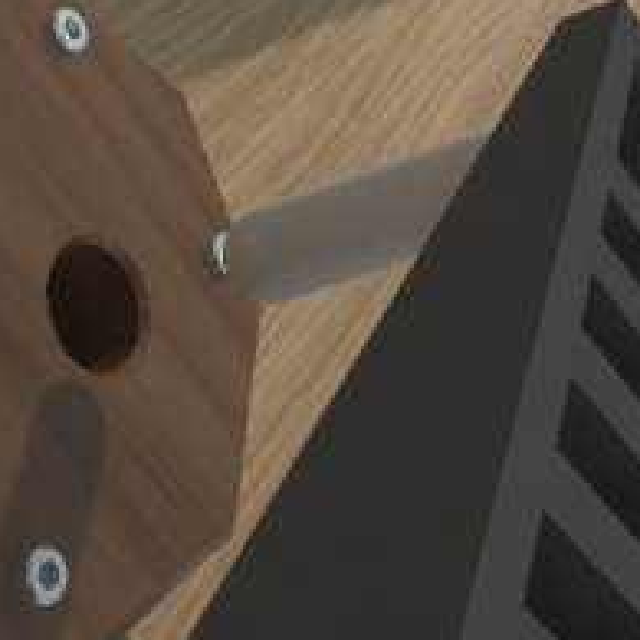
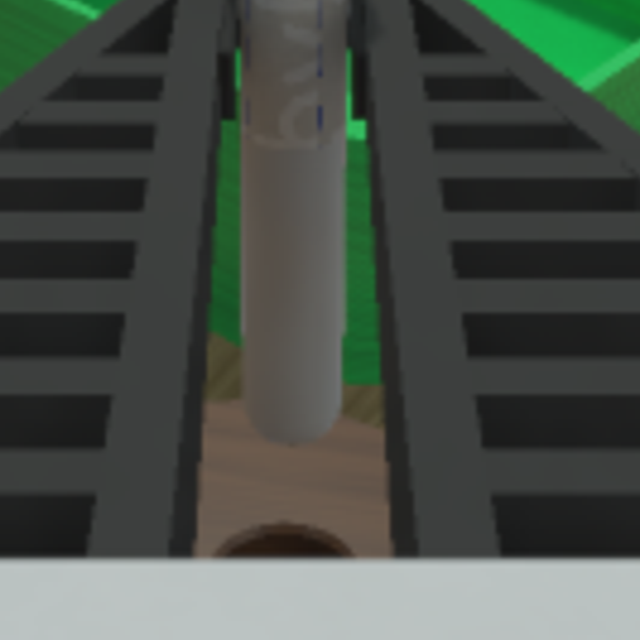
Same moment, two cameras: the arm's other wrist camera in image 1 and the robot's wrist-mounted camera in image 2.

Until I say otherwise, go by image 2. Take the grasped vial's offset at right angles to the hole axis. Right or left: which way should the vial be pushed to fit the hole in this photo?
It should be pushed to the left.
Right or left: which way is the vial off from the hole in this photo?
It's off to the right.
